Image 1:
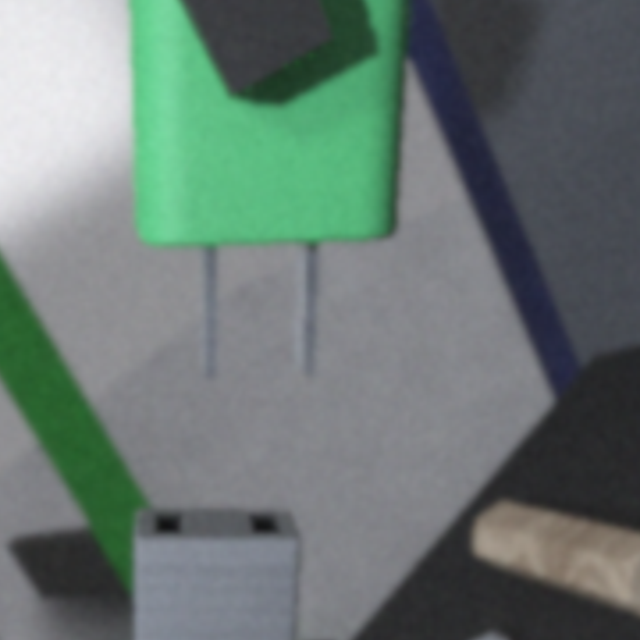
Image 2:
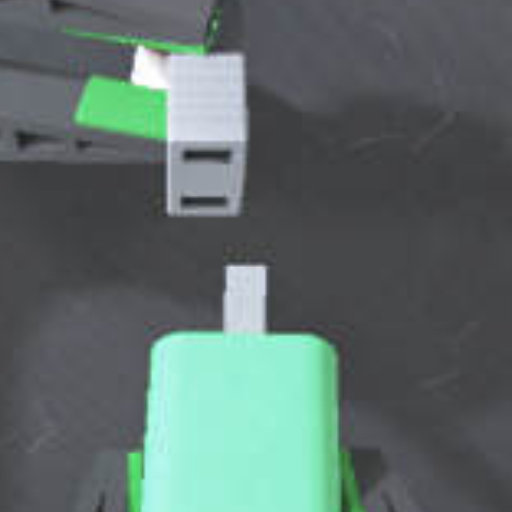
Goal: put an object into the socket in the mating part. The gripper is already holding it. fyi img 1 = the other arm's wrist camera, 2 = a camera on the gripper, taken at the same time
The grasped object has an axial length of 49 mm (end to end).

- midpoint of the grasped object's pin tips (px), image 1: (256, 372)
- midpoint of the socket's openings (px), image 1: (216, 523)
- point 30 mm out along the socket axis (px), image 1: (221, 290)
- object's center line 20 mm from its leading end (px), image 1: (258, 213)
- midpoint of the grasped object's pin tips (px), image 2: (245, 288)
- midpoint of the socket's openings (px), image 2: (205, 180)
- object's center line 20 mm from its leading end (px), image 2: (243, 393)
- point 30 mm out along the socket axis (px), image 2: (206, 331)
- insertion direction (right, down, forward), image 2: [0.01, -0.89, 0.45]
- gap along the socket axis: 18.7 mm
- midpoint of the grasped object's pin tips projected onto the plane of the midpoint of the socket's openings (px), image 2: (243, 198)
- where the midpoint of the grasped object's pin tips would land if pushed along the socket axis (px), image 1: (251, 508)

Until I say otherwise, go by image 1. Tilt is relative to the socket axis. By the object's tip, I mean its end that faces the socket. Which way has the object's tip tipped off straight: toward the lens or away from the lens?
Away from the lens, by 2.6°.

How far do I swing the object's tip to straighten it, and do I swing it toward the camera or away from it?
2.6°, toward the camera

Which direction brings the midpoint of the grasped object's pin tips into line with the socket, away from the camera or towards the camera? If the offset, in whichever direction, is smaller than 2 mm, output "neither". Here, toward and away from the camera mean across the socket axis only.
towards

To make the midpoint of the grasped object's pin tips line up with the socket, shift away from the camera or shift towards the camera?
towards

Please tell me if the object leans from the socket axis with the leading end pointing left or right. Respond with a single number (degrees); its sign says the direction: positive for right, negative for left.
1.4

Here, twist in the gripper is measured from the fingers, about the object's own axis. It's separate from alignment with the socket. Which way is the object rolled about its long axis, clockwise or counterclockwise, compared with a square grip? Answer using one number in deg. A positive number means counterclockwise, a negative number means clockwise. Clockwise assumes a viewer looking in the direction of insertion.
3.7
